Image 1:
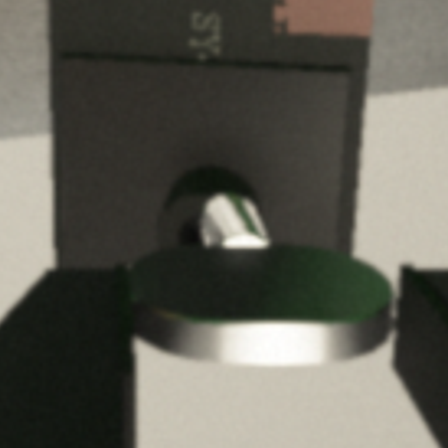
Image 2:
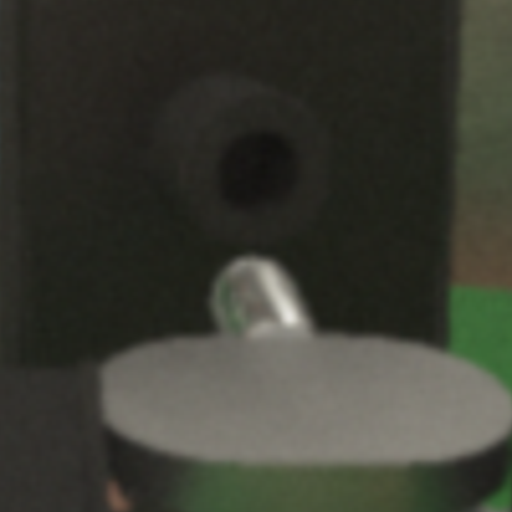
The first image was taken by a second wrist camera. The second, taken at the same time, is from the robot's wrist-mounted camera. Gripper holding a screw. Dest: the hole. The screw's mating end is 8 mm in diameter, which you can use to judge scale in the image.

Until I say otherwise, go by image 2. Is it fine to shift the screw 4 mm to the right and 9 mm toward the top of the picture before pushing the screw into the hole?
Not yet. Swing the screw's rear end 13 deg to the right and 4 deg toward the top of the picture, pivoting on its tip. Then make that move, and guide it straight in.
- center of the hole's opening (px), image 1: (204, 240)
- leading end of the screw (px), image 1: (227, 218)
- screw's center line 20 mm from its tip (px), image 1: (248, 275)
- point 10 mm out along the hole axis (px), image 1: (196, 268)
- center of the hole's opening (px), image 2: (258, 172)
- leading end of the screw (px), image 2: (253, 297)
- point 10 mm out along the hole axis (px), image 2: (296, 195)
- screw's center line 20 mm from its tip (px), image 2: (285, 386)
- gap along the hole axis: 11 mm
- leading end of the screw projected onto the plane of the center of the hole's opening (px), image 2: (215, 265)
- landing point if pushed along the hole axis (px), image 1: (234, 189)
